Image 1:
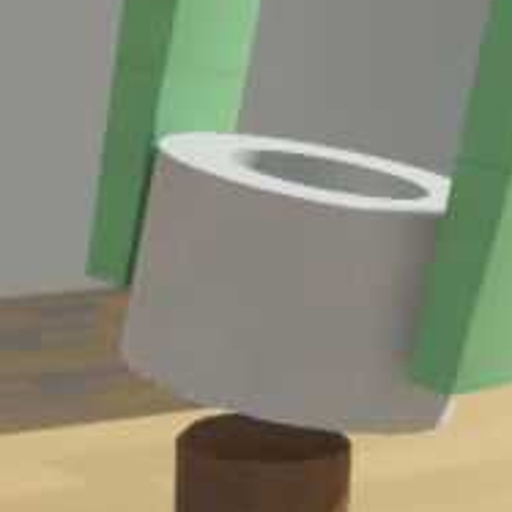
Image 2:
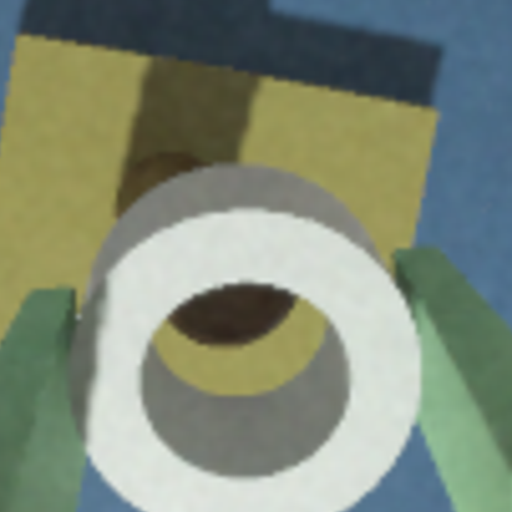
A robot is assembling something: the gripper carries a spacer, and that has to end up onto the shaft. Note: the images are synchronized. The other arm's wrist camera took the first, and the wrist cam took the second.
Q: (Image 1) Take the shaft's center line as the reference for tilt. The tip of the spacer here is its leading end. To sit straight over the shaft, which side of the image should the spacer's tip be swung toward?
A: Right
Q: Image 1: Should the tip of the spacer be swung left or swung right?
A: It should be swung right.
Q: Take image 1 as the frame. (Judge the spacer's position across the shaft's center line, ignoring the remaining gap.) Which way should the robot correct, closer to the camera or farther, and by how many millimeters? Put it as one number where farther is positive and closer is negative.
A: -2.8 mm
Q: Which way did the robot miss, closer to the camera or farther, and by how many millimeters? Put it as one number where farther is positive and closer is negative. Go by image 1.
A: +2.8 mm
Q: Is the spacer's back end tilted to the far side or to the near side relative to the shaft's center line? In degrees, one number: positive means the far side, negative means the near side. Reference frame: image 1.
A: -1
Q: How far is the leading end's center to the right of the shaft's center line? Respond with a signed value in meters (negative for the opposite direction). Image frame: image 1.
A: +0.0020
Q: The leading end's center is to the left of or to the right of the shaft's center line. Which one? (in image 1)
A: right
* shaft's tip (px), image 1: (263,428)
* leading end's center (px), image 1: (285,383)
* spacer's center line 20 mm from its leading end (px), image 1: (324,192)
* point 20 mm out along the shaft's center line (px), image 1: (269,234)
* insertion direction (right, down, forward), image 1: [-0.01, 0.95, 0.31]
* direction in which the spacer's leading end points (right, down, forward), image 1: [-0.17, 0.93, 0.34]
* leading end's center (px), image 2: (237,312)
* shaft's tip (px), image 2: (229,275)
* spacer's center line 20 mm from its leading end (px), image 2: (244,376)
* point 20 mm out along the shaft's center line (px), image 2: (263,314)
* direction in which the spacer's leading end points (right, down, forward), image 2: [-0.02, -0.25, 0.97]
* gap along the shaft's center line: 0.0042 m
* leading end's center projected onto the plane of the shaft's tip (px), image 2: (231,304)
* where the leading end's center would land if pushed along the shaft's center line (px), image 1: (283,423)
